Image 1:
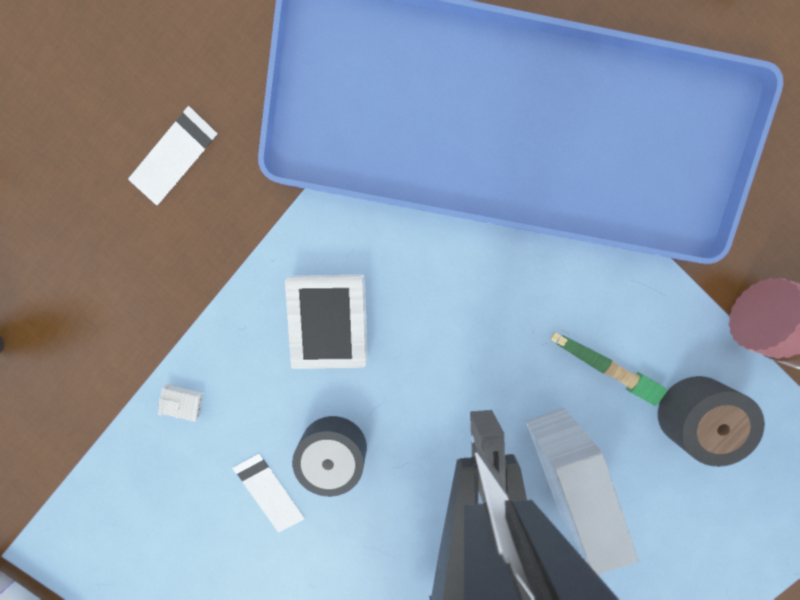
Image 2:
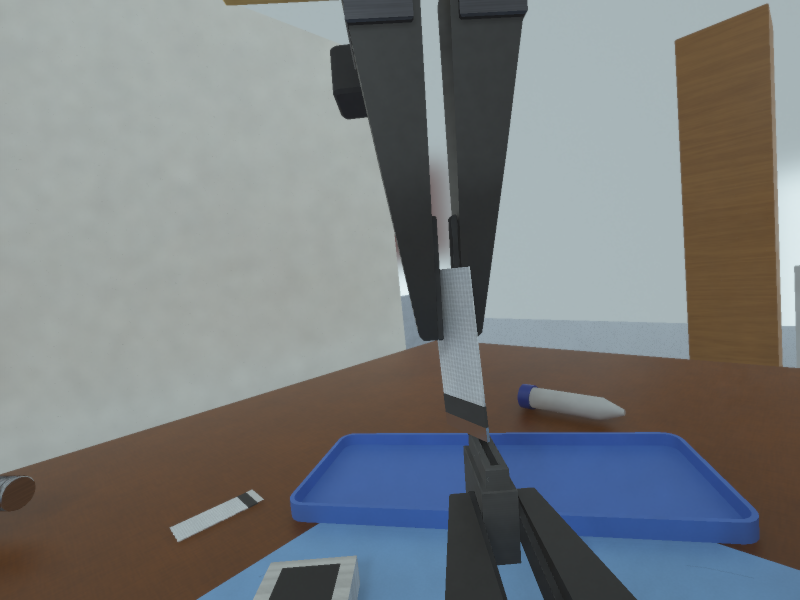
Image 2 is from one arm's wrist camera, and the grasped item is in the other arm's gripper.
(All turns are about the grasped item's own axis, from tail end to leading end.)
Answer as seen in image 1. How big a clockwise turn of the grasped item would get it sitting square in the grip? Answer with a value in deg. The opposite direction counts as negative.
29.8
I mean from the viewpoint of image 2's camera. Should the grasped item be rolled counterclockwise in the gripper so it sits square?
No
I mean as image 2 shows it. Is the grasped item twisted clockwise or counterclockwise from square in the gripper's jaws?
Counterclockwise
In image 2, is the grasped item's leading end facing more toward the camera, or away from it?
Away
